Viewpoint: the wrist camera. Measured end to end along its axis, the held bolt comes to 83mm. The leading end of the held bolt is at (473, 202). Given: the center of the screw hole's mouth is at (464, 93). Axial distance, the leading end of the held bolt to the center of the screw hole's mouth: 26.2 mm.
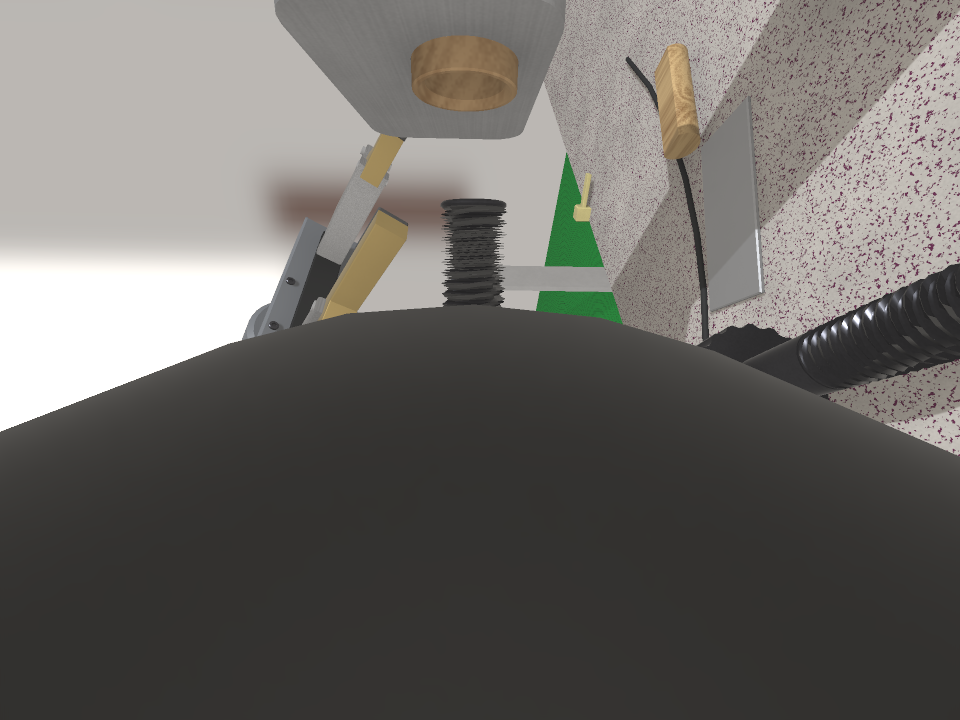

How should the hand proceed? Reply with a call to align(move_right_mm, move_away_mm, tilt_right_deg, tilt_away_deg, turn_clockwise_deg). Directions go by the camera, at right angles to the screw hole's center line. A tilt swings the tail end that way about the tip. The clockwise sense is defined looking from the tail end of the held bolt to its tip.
align(-2.6, -2.6, -1, 0, 0)
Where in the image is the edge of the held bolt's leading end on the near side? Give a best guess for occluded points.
(474, 198)
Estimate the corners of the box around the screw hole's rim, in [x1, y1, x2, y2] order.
[425, 76, 504, 107]
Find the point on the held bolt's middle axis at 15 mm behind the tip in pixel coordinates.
(473, 256)
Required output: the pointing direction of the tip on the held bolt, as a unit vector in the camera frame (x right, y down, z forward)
[0.01, -0.96, -0.29]
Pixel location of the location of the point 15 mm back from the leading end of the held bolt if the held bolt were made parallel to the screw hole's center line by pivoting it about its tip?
(473, 256)
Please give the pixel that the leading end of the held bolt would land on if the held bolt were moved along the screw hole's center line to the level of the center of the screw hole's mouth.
(474, 97)
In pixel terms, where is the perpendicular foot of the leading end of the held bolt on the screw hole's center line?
(464, 201)
